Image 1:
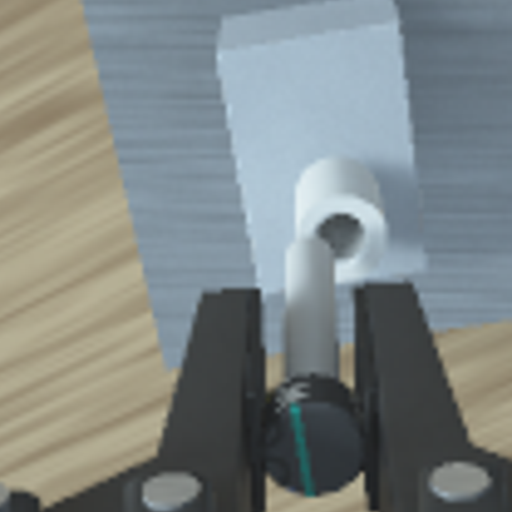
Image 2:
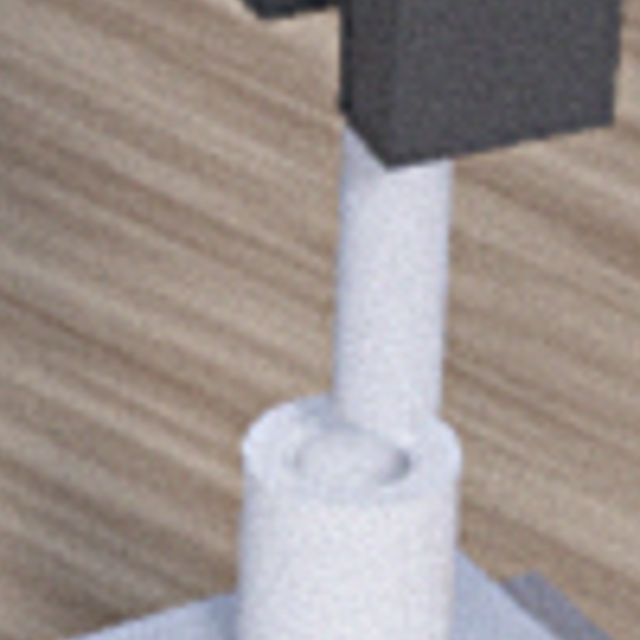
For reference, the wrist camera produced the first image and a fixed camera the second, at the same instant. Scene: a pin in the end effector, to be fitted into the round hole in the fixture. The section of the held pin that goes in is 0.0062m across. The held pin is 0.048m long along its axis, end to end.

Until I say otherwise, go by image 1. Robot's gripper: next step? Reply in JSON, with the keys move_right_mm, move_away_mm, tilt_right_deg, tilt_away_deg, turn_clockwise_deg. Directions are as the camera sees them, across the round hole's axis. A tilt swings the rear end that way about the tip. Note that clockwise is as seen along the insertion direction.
{"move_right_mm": 4.4, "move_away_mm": 0.3, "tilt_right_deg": 1, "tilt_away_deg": 0, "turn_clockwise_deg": 0}
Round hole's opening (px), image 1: (341, 239)
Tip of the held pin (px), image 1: (309, 258)
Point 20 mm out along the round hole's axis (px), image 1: (348, 302)
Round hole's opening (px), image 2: (352, 451)
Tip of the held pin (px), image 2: (386, 399)
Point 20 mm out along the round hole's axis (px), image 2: (363, 152)
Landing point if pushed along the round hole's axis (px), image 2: (382, 490)
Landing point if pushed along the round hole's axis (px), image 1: (308, 240)
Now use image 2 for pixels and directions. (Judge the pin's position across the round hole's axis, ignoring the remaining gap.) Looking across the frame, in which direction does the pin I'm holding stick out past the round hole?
To the right.
